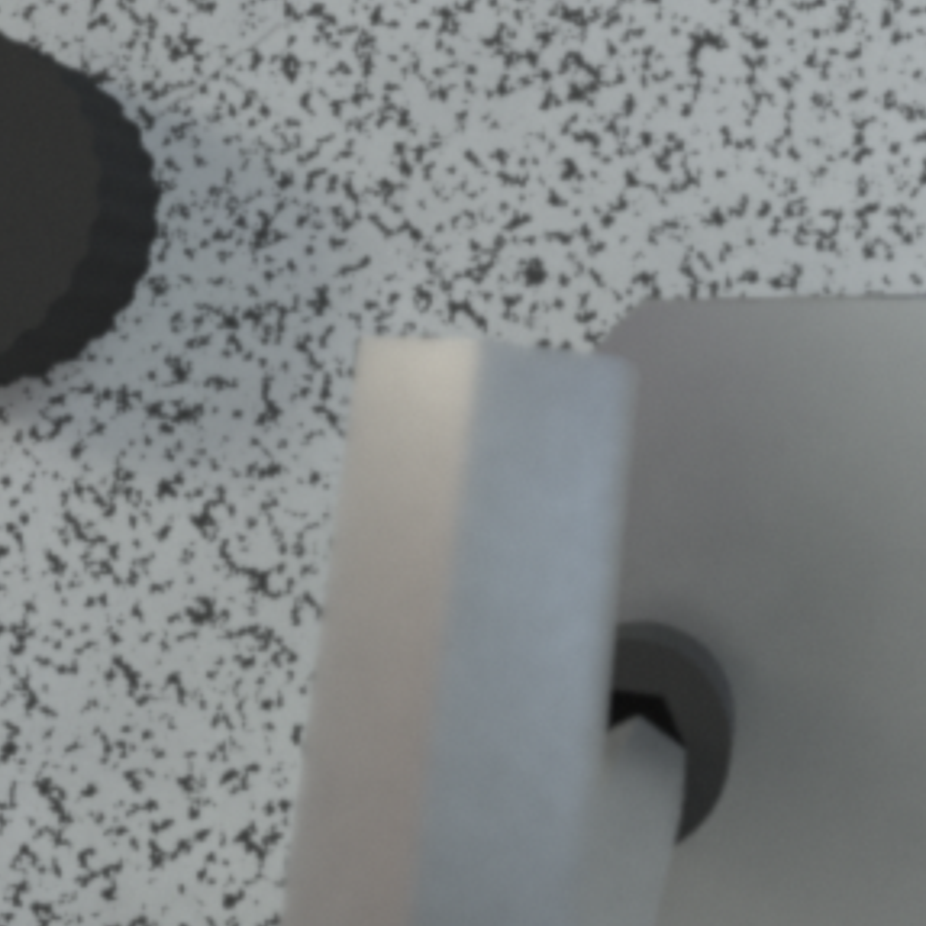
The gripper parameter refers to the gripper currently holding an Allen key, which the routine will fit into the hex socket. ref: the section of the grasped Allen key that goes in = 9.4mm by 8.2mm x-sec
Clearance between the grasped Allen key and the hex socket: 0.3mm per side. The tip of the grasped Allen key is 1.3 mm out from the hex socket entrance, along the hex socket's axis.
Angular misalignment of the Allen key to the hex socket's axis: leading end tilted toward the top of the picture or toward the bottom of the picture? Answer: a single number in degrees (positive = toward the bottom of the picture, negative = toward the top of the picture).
1
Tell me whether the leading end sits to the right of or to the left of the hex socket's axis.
Right
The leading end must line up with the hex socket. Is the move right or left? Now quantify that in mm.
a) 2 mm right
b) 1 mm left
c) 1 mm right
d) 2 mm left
b
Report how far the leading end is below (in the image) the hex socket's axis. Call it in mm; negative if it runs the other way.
2
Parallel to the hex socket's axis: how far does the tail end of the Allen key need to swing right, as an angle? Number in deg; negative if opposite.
-1
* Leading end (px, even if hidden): [633, 776]
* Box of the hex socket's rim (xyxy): [570, 688, 685, 805]
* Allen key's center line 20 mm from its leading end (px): [609, 835]
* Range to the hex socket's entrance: 13.0 cm
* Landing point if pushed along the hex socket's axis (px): [635, 772]
